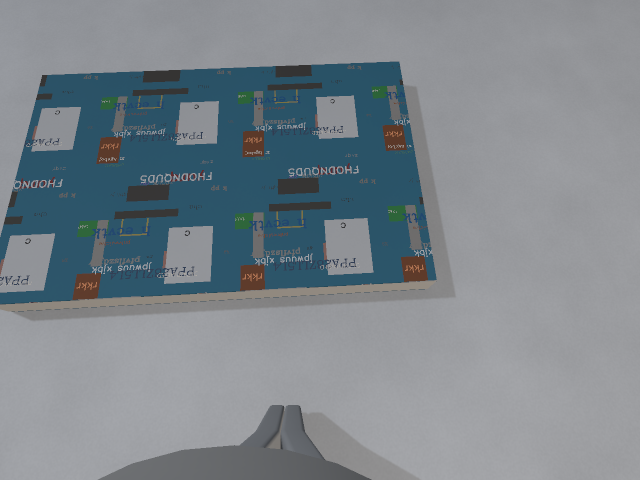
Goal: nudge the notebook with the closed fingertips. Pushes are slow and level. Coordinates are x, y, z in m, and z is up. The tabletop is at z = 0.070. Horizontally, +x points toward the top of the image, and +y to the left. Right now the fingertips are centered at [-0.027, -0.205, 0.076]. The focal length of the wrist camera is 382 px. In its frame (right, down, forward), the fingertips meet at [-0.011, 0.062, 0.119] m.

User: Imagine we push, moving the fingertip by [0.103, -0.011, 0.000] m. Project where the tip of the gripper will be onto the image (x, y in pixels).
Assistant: [320, 155]

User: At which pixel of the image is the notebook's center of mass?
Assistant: [222, 175]

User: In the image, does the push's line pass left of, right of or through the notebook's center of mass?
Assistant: Right of it

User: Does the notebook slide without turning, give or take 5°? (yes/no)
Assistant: no
